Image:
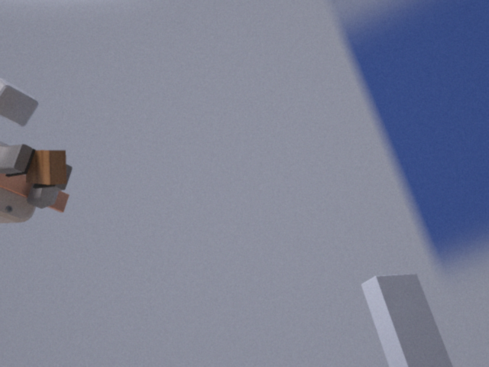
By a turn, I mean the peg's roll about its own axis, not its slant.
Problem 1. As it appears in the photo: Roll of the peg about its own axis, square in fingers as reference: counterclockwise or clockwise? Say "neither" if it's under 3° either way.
Counterclockwise

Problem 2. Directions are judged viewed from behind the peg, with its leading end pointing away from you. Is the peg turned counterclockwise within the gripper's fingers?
No
